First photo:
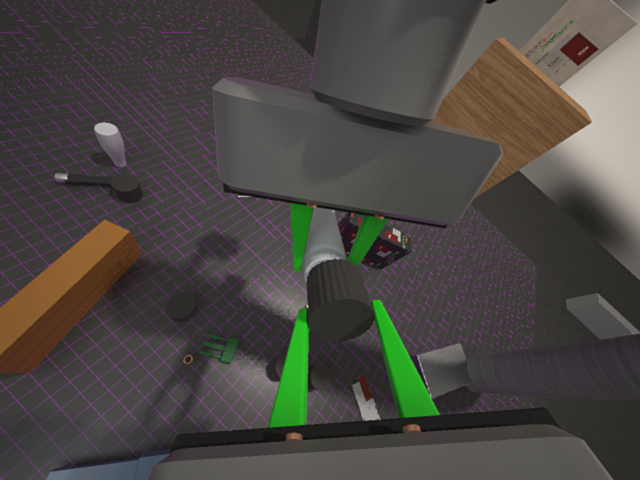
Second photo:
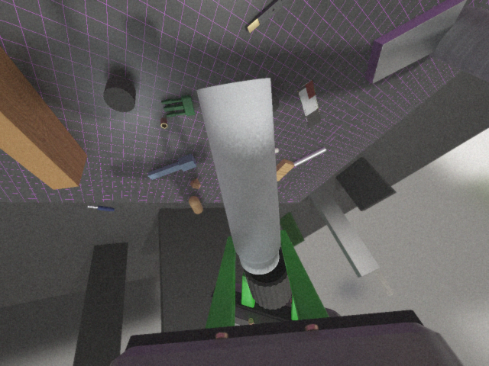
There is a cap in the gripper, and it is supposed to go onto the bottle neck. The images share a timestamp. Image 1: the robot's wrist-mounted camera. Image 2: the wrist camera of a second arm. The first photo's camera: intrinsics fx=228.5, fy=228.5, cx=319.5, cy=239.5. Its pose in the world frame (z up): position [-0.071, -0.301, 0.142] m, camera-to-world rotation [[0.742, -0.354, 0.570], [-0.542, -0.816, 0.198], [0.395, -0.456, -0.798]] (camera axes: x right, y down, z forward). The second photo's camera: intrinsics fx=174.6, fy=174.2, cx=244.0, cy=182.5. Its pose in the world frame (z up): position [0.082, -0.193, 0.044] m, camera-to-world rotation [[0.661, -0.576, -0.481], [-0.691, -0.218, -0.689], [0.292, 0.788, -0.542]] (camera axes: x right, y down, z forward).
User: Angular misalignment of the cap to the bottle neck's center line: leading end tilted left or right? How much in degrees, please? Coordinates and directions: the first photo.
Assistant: 1° left

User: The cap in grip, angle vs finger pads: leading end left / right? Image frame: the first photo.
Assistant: left
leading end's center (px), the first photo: (333, 280)
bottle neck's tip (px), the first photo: (325, 276)
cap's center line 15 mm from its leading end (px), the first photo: (337, 299)
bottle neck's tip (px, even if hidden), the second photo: (259, 256)
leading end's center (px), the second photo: (266, 262)
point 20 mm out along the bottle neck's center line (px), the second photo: (262, 275)
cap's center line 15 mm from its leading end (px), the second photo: (268, 275)
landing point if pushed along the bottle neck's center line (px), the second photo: (265, 258)
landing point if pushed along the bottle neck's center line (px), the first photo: (333, 275)

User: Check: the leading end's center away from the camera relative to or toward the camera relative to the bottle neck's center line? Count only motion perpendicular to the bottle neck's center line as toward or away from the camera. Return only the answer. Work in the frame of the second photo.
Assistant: toward
